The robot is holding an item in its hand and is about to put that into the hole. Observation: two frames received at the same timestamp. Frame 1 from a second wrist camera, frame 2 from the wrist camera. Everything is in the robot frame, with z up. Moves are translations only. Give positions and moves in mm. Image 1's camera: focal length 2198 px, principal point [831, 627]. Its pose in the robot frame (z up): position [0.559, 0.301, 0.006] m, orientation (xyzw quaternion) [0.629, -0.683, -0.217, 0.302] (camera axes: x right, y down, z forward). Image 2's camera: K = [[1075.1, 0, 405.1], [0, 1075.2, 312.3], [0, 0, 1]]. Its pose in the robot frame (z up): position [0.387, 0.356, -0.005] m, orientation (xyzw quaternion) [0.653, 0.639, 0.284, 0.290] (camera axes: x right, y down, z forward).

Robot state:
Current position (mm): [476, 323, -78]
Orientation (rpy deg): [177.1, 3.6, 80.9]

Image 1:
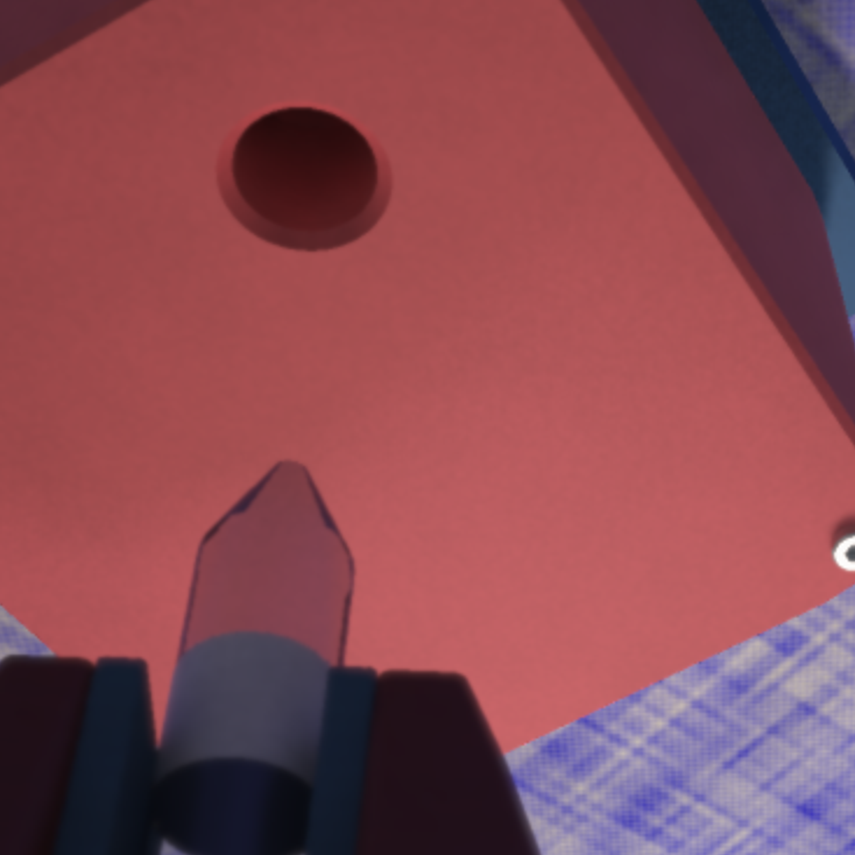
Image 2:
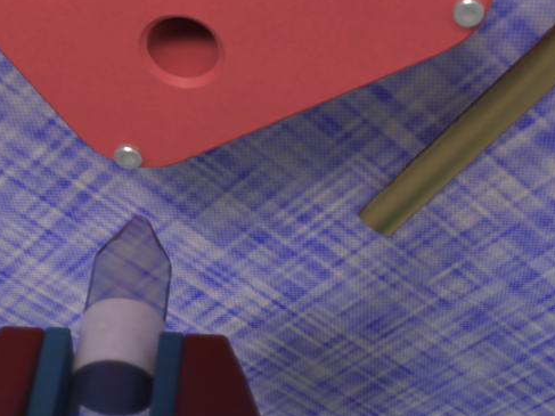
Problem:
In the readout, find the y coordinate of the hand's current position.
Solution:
323 mm
